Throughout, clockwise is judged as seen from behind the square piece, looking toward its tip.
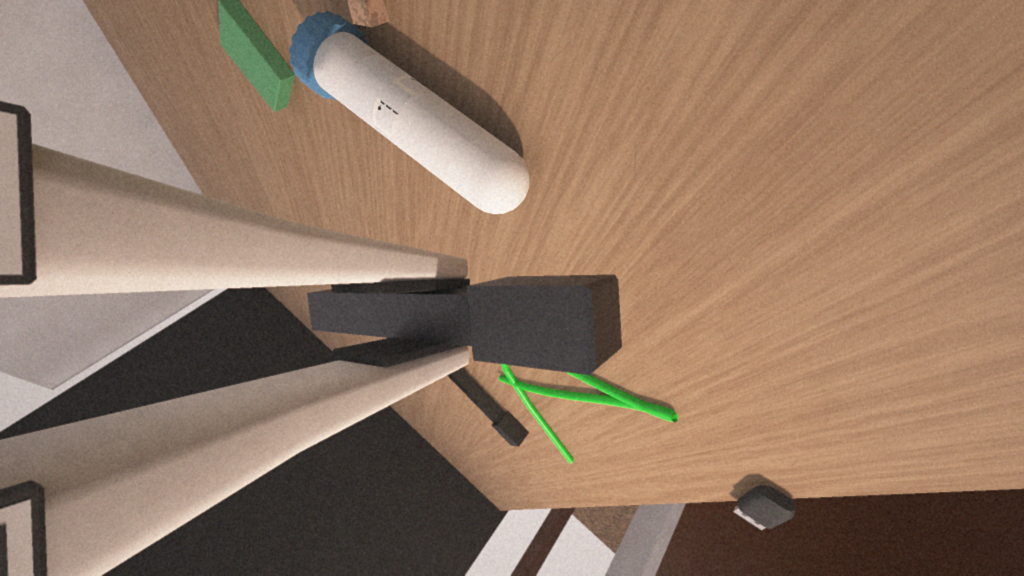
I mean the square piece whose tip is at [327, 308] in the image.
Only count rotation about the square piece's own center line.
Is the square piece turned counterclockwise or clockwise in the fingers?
counterclockwise

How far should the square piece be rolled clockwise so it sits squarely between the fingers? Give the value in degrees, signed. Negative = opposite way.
6
